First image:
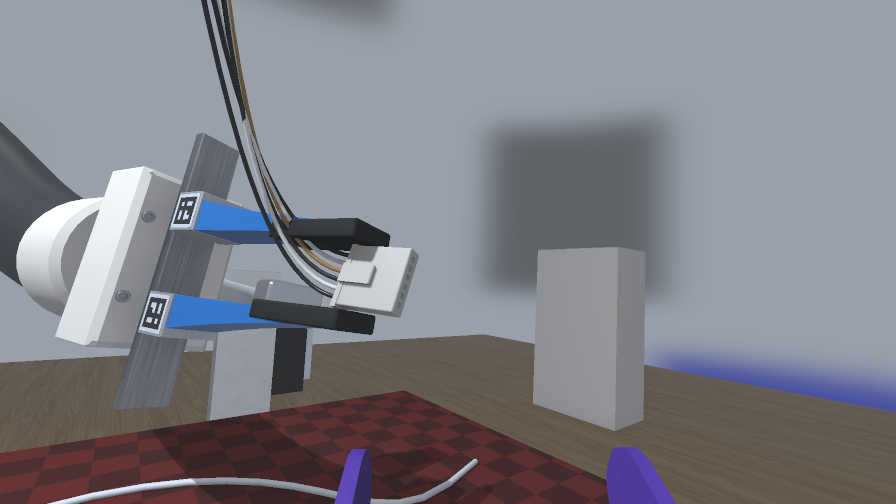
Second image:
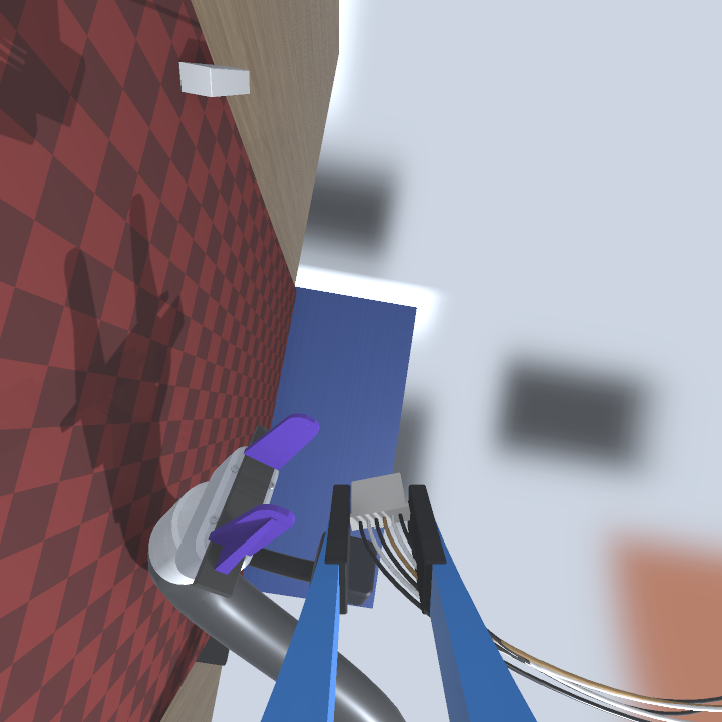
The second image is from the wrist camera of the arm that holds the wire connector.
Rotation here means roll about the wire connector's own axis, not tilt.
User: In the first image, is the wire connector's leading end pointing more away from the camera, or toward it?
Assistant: Toward
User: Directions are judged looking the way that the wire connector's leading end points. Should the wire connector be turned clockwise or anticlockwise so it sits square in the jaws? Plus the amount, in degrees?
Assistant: Clockwise, 12°
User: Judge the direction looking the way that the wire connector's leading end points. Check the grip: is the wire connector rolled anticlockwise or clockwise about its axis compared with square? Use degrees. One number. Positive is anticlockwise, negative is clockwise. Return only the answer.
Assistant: +12
